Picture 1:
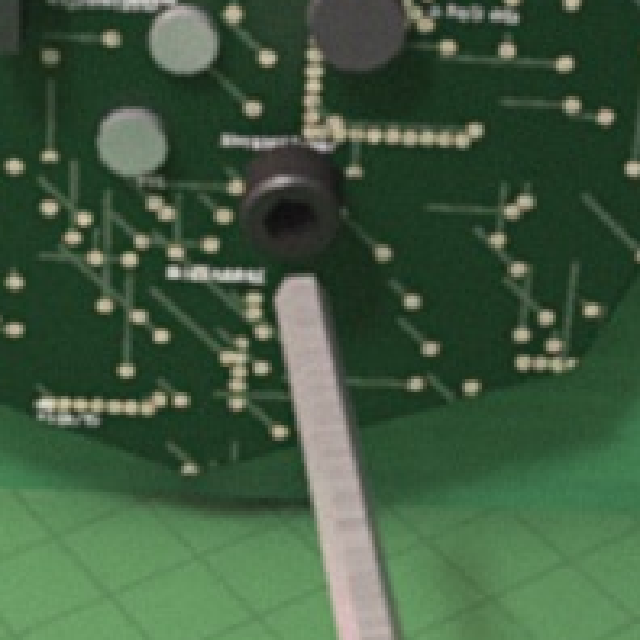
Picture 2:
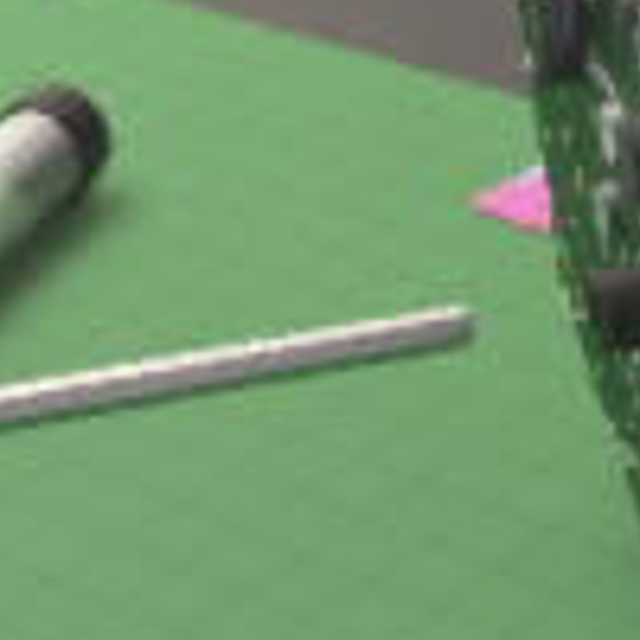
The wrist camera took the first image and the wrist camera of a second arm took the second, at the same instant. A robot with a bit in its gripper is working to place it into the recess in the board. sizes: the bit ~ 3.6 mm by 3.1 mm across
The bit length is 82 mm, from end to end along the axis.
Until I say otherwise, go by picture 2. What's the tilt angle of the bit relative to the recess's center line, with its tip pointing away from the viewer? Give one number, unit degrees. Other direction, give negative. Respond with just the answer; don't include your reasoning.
+8

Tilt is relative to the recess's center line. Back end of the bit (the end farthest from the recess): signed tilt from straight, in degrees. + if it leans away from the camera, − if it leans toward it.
-8°

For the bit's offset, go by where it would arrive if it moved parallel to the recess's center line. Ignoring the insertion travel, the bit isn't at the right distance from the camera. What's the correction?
Move it farther from the camera.

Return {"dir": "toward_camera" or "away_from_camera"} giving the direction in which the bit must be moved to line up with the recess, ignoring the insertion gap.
{"dir": "away_from_camera"}
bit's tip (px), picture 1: (300, 294)
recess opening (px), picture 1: (291, 222)
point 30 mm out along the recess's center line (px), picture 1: (280, 479)
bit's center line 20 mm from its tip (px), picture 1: (335, 461)
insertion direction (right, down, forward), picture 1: [-0.03, -0.45, 0.89]
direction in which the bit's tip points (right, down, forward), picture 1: [-0.16, -0.41, 0.90]
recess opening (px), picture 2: (595, 314)
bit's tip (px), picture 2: (467, 326)
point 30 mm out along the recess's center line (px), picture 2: (250, 373)
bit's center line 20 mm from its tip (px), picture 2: (241, 367)
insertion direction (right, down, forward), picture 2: [0.94, -0.16, 0.29]
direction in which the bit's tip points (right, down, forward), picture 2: [0.89, -0.16, 0.42]
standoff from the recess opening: 11.3 mm
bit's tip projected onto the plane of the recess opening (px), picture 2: (597, 304)
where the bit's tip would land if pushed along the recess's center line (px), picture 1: (303, 207)

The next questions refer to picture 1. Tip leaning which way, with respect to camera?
Away from the camera.

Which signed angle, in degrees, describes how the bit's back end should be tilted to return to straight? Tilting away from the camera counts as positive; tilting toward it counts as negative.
+3°
